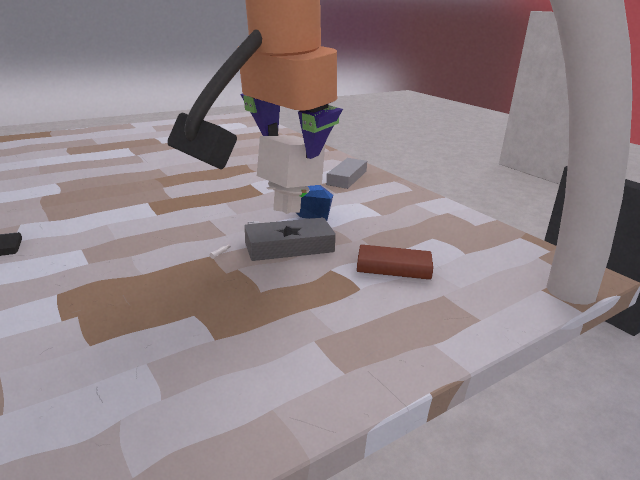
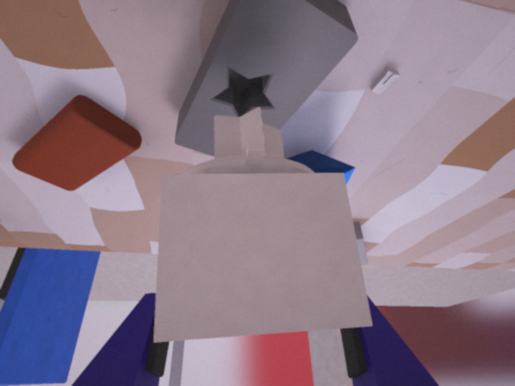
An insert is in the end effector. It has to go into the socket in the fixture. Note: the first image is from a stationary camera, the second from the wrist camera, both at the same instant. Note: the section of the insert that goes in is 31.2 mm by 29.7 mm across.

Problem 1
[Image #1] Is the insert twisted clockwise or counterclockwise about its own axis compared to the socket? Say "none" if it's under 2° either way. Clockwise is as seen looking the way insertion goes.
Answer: counterclockwise

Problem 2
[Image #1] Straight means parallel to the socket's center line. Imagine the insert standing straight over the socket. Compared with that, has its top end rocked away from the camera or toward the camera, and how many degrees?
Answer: Away from the camera, 6.8 degrees.

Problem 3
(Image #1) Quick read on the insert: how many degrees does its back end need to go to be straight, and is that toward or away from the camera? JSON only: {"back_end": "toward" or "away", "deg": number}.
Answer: {"back_end": "toward", "deg": 6.8}

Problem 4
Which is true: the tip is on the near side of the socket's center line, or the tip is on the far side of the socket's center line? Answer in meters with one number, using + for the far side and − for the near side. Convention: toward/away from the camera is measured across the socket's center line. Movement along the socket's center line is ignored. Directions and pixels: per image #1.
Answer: -0.0040
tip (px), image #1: [286, 210]
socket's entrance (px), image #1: [289, 230]
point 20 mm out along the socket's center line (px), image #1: [289, 215]
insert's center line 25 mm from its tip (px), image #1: [288, 189]
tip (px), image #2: [244, 129]
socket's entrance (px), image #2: [245, 95]
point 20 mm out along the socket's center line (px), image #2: [245, 123]
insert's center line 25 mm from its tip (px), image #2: [247, 178]
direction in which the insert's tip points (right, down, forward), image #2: [-0.07, -0.91, 0.41]
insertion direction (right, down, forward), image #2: [-0.03, -0.85, 0.53]
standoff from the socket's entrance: 0.0289 m
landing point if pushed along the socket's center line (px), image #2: [244, 86]
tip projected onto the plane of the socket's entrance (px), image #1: [286, 232]
